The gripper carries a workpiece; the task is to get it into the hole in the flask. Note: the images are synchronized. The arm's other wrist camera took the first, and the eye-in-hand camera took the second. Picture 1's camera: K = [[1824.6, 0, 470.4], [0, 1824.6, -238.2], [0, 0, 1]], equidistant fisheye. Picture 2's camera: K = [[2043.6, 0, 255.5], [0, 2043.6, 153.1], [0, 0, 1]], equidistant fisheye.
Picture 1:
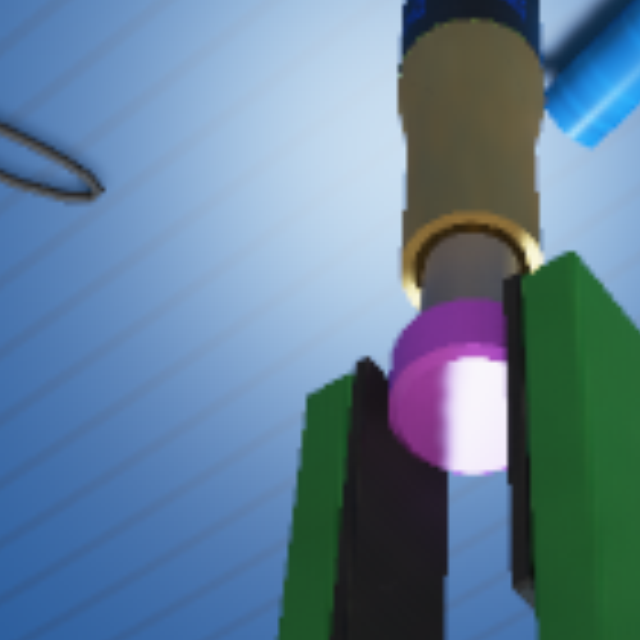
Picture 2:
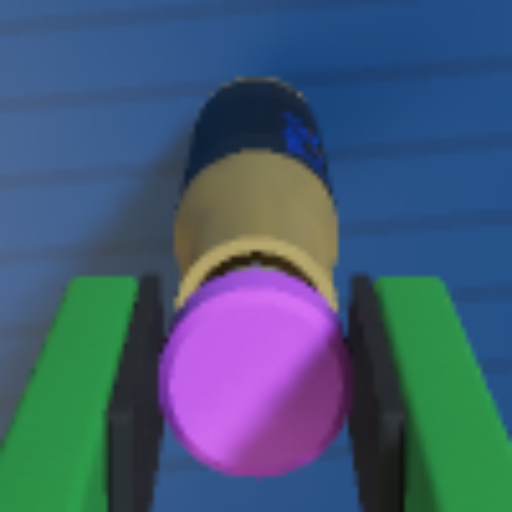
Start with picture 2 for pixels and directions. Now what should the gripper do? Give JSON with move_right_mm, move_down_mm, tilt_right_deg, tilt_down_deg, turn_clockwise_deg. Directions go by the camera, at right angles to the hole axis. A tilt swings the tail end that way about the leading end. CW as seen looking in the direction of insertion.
{"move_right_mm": 0.0, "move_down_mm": 0.0, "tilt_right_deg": 0, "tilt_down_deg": 0, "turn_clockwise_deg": 0}
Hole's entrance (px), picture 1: (471,271)
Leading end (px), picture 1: (471,272)
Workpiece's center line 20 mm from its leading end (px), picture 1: (472,388)
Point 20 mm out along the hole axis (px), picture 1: (471,387)
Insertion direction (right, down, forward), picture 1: [0.00, -0.31, 0.95]
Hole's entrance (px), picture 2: (256,317)
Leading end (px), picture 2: (256,317)
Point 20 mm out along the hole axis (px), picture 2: (256,373)
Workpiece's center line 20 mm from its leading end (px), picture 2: (256,373)
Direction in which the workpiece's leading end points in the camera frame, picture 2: [0.00, -0.15, 0.99]
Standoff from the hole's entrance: 0.2 mm
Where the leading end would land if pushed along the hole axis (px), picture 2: (256,317)
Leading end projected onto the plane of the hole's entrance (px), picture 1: (471,271)
